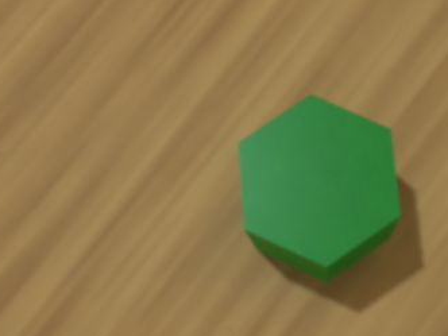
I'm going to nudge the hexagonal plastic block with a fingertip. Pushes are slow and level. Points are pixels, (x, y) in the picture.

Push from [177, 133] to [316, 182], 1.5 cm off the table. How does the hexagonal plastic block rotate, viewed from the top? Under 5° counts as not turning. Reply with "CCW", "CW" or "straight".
CW
